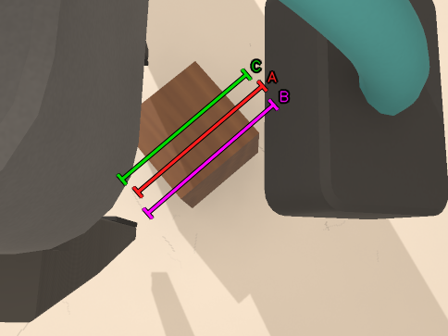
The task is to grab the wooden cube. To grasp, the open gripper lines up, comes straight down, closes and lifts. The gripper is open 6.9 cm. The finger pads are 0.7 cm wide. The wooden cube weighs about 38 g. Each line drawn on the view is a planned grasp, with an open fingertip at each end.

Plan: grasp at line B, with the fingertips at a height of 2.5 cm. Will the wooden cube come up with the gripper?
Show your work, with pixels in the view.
Open fingertips: [147, 213] and [273, 104]
Way in: clear.
The fingers overlap it by 1.4 cm from their tips.
Width at the pads: 3.9 cm
Once gripped, the pads press on it head-on.
Weight: about 38 g
Center of mass: [193, 138], 1.3 cm horizontally from the middle of where it's gripped
The pads can hold that.
Answer: Yes
